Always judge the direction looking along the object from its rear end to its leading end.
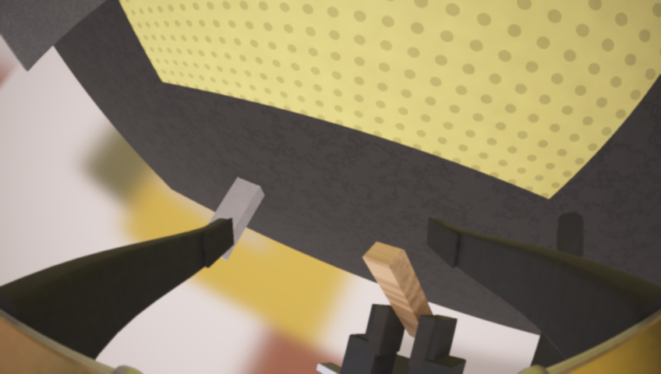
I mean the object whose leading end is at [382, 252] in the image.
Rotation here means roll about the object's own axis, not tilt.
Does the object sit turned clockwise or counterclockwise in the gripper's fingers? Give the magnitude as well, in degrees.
11° counterclockwise
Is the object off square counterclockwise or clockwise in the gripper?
Counterclockwise
